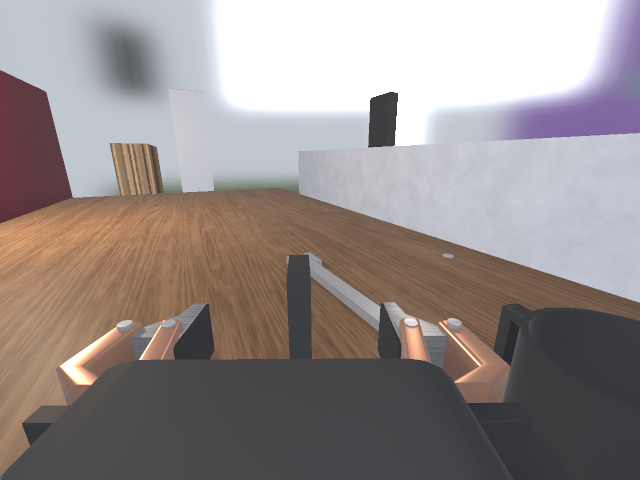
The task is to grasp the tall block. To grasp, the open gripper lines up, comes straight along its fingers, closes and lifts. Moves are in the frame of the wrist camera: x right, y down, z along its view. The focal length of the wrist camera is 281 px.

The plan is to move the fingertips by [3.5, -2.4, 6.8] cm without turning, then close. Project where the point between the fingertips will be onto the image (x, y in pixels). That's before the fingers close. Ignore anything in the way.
[357, 259]

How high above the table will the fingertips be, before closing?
9.6 cm

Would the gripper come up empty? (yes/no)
yes
